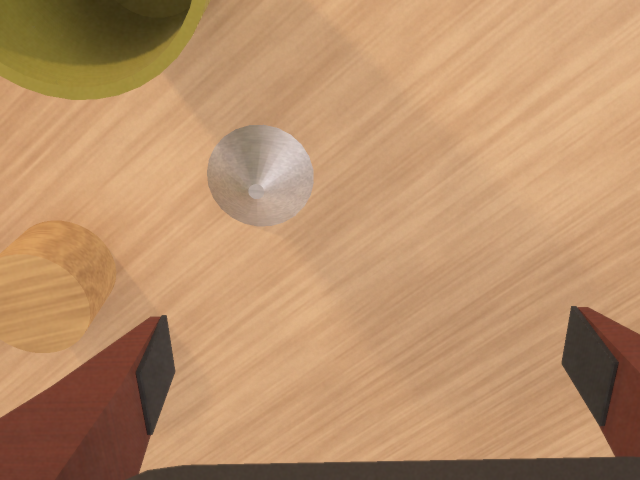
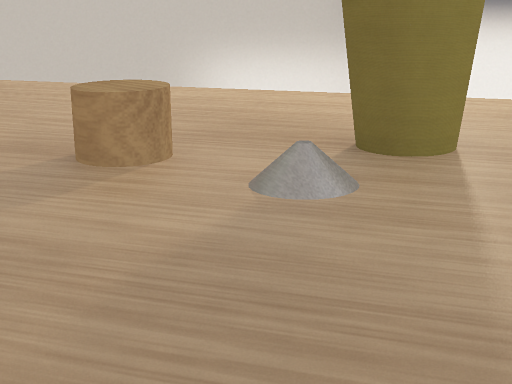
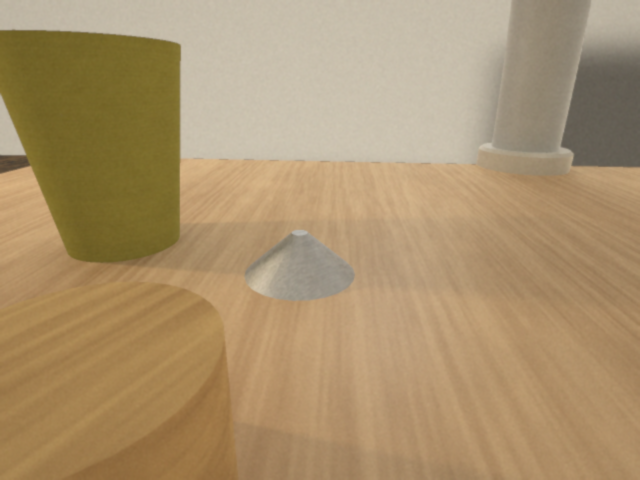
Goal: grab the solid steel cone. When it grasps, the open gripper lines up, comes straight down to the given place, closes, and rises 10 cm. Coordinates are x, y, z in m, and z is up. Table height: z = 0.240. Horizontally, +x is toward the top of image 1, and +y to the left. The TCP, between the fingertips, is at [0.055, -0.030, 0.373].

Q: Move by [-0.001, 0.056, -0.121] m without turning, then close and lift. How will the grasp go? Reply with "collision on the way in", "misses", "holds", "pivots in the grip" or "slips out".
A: slips out

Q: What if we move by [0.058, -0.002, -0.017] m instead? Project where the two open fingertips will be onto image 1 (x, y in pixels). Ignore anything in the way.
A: [171, 108] and [587, 98]

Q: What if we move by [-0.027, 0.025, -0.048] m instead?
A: [139, 328] and [430, 322]
